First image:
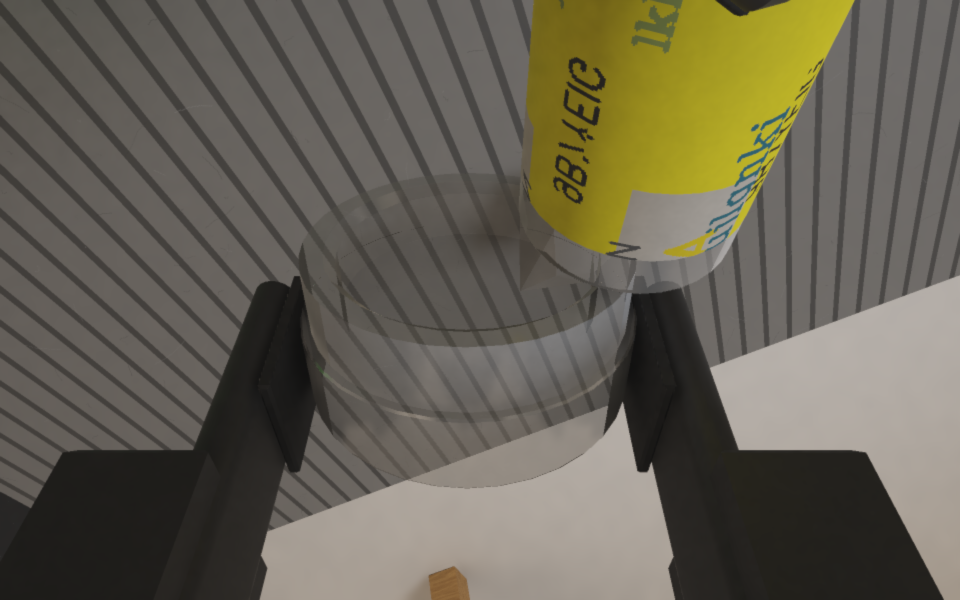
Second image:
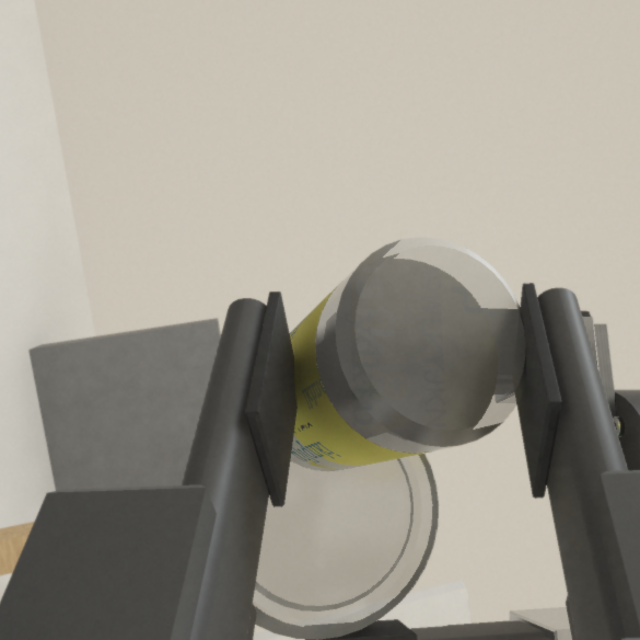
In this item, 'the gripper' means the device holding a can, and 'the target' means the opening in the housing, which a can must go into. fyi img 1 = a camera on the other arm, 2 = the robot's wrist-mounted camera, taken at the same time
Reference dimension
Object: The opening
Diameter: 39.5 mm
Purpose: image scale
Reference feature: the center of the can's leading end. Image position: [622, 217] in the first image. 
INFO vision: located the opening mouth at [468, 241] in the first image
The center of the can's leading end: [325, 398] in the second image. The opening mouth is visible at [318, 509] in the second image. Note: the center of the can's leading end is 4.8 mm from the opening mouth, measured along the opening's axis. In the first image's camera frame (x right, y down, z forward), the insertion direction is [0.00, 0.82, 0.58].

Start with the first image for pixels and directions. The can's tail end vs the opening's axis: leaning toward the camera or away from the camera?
toward

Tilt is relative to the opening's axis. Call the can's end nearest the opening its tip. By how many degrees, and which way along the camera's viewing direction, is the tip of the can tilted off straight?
19° away from the camera
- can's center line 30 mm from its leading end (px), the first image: [676, 18]
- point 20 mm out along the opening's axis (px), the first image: [466, 108]
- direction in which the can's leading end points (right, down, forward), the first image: [0.00, 0.58, 0.81]
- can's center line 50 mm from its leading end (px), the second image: [424, 345]
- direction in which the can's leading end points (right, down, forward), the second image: [-0.40, 0.27, 0.88]
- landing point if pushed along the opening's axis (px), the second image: [326, 402]
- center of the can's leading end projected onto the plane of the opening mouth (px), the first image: [617, 246]

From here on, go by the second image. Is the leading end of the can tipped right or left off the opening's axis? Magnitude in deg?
left, 19 degrees

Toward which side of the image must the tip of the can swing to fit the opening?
Right
